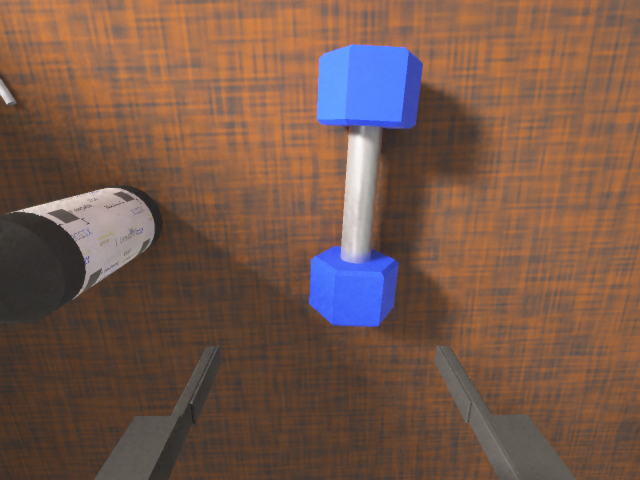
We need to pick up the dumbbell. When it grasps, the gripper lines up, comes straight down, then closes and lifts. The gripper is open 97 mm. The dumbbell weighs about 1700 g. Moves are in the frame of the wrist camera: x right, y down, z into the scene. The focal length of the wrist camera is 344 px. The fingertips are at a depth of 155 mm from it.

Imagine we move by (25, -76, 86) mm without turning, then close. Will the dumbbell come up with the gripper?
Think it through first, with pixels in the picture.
Open fingertips: (291, 204) and (430, 204)
Their height above the table: 52 mm
Way in: clear.
Between the pads: nothing. They close 9 mm short of it.
Answer: No

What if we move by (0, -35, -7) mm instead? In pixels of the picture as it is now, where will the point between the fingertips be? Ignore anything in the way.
(328, 277)

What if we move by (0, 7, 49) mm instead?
(326, 338)

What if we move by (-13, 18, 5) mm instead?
(299, 389)

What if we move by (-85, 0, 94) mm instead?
(207, 310)
